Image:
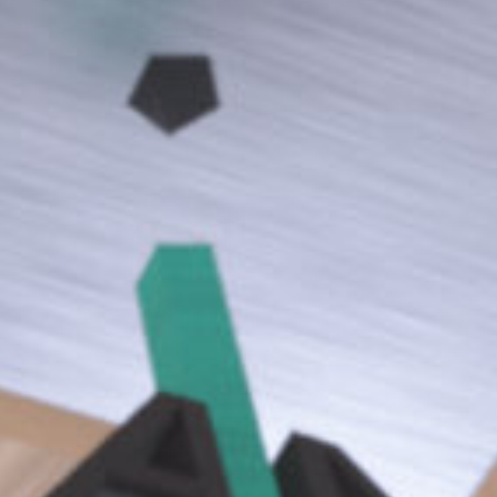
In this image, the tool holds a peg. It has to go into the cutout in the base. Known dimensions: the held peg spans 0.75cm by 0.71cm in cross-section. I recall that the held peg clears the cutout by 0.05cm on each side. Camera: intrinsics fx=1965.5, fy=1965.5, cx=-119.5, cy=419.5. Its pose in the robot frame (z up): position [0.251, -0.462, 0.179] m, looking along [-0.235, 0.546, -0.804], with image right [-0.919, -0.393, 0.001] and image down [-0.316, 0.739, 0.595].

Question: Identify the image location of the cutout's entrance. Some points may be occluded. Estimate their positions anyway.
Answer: (175, 91)
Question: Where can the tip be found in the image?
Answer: (180, 275)
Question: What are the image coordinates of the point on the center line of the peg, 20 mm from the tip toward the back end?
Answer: (212, 414)
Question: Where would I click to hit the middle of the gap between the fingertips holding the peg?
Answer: (231, 446)
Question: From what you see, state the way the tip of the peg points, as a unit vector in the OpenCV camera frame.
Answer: [0.00, -0.59, 0.80]
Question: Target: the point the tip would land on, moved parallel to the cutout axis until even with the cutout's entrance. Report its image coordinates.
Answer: (153, 161)
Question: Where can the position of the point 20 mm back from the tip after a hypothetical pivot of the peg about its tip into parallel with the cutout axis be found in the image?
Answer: (212, 414)
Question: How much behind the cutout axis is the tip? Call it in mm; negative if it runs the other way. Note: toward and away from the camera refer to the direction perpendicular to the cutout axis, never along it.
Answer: 6.5
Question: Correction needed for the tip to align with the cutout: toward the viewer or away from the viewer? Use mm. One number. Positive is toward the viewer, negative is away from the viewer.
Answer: 6.5
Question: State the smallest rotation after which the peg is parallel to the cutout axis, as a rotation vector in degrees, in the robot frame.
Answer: [0, 0, 0]
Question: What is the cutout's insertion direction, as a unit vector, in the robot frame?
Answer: [0.00, 0.00, -1.00]
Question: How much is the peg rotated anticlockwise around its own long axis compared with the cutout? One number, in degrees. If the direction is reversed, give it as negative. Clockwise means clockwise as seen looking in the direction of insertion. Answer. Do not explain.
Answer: 0
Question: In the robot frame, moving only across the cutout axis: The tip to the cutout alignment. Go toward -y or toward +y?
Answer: -y
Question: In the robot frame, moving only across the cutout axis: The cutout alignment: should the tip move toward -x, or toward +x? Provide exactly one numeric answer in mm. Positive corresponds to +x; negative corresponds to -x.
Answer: 1.6
